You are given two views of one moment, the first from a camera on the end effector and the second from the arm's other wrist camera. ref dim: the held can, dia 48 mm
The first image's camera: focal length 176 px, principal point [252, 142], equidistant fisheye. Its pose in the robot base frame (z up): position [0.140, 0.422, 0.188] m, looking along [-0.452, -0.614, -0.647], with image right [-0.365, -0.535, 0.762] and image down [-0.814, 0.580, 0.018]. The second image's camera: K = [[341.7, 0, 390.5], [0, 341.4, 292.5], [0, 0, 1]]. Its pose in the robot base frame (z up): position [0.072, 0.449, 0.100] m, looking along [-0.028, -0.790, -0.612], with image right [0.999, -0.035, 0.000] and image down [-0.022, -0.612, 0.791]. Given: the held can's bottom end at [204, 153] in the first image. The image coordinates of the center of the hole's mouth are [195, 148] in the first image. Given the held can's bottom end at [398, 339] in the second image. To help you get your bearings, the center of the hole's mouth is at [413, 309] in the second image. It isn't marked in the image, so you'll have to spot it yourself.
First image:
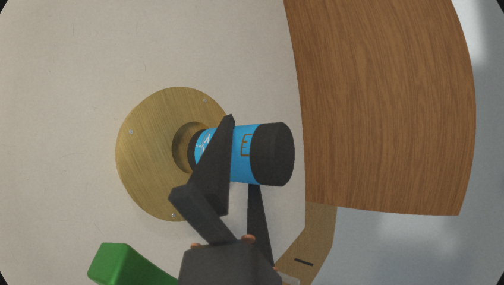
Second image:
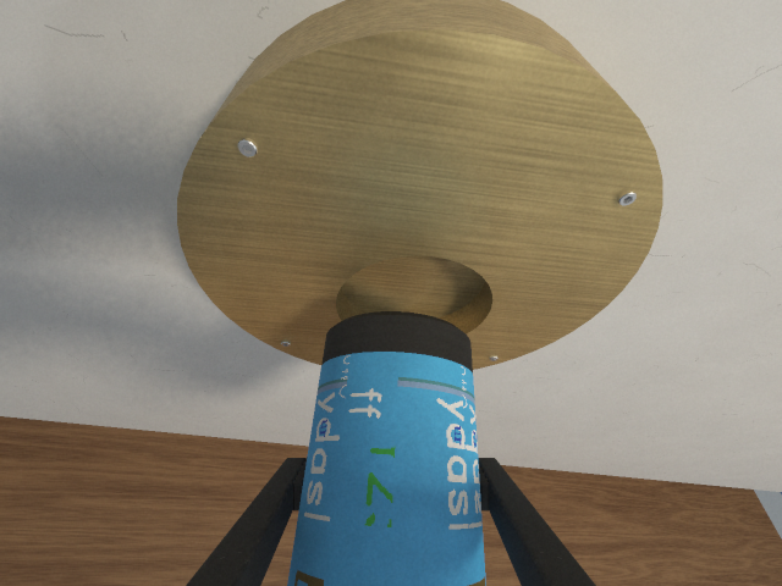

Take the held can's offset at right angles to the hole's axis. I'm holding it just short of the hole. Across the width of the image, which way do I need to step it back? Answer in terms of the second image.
To the right.
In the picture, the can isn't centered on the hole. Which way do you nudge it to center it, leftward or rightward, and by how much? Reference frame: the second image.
Rightward, 5.7 mm
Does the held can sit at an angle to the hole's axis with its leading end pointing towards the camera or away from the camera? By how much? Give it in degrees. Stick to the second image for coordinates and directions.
8.9° towards
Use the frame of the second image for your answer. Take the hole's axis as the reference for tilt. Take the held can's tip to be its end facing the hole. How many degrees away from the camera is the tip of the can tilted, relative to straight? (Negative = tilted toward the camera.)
-8.9°
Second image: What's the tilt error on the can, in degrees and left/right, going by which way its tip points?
3.6° right
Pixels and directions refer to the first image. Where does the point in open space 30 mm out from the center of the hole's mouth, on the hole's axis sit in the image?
[212, 149]
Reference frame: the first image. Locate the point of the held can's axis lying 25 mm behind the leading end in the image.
[223, 153]
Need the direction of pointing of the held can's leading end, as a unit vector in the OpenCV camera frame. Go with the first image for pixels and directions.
[-0.86, 0.02, 0.52]
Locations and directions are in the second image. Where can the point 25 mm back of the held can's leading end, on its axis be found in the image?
[394, 416]
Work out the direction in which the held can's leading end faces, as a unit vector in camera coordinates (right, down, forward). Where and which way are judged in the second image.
[0.05, -0.88, 0.48]
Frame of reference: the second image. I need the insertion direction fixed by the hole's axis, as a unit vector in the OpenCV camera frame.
[0.00, -0.79, 0.61]
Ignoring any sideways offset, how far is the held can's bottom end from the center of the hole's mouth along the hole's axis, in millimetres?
12.2 mm
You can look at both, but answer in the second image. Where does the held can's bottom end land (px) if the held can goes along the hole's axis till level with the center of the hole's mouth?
[397, 309]
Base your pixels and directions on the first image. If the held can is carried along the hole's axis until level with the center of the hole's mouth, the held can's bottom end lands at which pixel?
[198, 152]
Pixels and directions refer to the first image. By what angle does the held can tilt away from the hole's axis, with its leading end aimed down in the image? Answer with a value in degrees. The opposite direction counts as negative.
3.4
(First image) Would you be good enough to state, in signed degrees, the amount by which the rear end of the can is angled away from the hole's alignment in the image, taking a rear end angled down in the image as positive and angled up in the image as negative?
-3.4°
